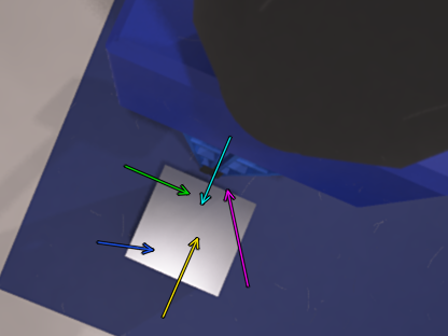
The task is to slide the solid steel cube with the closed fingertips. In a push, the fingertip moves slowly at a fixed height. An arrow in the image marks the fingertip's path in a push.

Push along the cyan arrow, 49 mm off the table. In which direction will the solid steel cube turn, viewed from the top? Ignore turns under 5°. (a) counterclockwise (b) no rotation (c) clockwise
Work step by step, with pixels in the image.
The push goes from [230, 137] to [202, 203].
In the image, it goes mostly down.
The center of mass is at [186, 230].
The push's line passes through the center of mass.
Pushing down, through the center of mass, slides it with almost no turn.
Answer: b
